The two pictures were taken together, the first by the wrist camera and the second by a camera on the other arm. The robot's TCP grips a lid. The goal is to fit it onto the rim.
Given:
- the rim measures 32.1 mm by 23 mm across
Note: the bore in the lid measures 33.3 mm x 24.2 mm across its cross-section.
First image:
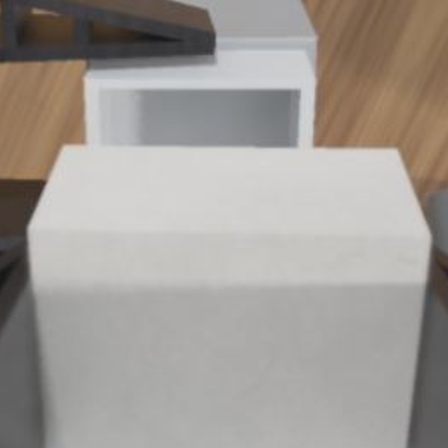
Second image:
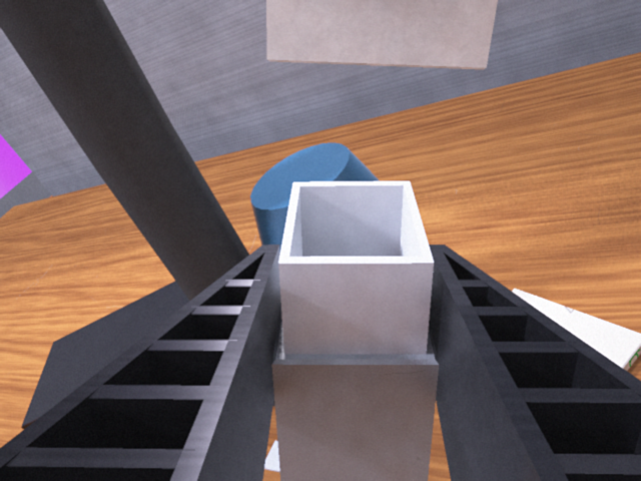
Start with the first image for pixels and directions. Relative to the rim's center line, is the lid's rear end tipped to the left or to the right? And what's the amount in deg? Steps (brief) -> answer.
Leading end at (226, 256)
20 mm back along its center line: (224, 350)
If it were straight, that would be at (229, 341)
The difference has a component of 5.0 px to the left
At about 10.1 px/mm, that's 5.0 / 10.1 = 0.5 mm
Its rear end leans asin(0.5 / 20) = 1° that way, so its leading end points to the right
=> 1 degree left

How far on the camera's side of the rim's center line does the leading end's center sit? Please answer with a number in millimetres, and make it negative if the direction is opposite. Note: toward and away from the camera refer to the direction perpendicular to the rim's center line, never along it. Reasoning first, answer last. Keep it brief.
The first image: leading end at (226, 256), rim at (198, 156)
The second image: leading end at (369, 39), rim at (353, 216)
Let g be the gap along the axis, d the offset away from the first image's camera, and s the offset to the right in the first image
s ≈ 3.5 mm
In the first image it looks 11.6 mm out along the axis: 0.33 g + 0.94 d - 0.04 s = 11.6
In the second image it looks 27.4 mm out along the axis: 0.9 g + 0.02 d + 0.43 s = 27.4
Solving: g = 28.7 mm, d = 2.4 mm
=> -2.4

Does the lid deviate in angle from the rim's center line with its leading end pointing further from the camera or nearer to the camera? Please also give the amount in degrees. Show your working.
If it were straight, the lid would be seen about 25° from end-on
It's seen about 28° from end-on
Its rear end leans 28 - 25 = 3° further from the camera, so its leading end points nearer to the camera
=> 3 degrees nearer

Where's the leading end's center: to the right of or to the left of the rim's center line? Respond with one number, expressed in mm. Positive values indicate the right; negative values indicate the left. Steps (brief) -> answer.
Leading end at (226, 256), rim at (198, 156)
Gap along the axis ≈ 28.6 mm
Pushed straight on, it lands at (223, 172)
Its miss has a component of 24.4 px to the right
Scale that way ≈ 6.97 px/mm
Offset = 24.4 / 6.97 = 3.5 mm
=> 3.5

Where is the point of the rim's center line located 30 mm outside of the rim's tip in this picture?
(196, 242)

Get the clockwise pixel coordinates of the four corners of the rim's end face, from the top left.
(84, 78), (315, 78), (307, 230), (90, 228)

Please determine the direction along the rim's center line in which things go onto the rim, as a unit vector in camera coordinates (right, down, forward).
[0.06, -0.39, 0.92]

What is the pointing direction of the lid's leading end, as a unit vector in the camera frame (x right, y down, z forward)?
[0.08, -0.44, 0.90]

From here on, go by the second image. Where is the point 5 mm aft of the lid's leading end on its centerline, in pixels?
(371, 5)

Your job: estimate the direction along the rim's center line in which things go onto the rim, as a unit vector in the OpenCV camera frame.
[0.02, 0.89, 0.47]

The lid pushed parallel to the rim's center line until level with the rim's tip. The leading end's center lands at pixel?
(366, 208)

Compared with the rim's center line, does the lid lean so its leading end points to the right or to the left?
left

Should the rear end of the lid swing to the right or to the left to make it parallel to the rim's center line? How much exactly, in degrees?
3 degrees left
